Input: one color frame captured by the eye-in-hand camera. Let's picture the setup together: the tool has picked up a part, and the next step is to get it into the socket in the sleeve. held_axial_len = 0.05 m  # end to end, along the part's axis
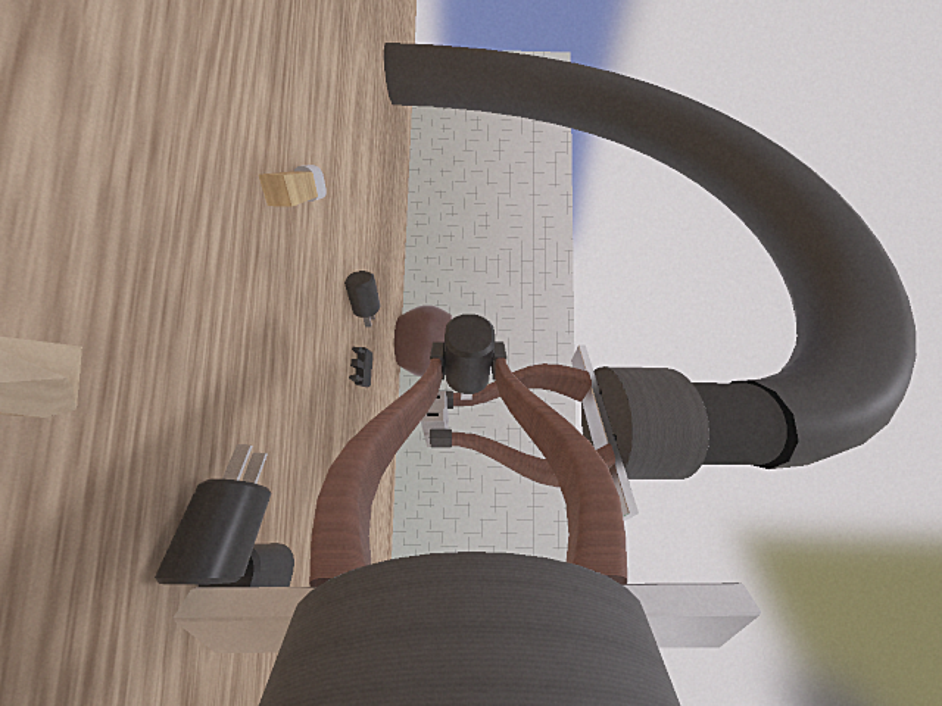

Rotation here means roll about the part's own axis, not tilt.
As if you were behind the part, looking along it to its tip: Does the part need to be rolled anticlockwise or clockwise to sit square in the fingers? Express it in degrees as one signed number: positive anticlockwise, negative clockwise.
0
